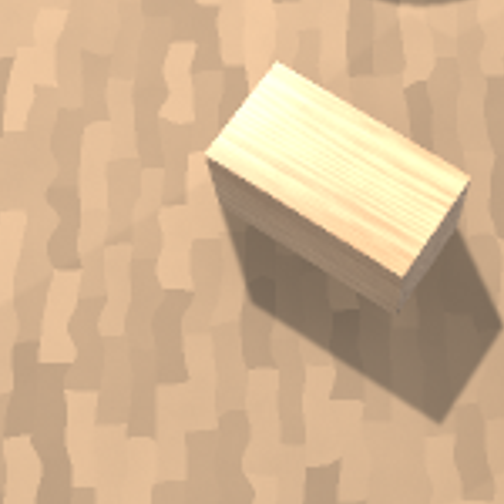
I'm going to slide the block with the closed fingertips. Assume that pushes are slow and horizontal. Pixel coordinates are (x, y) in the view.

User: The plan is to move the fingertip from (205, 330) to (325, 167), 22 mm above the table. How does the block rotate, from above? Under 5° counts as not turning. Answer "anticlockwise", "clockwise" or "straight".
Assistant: clockwise
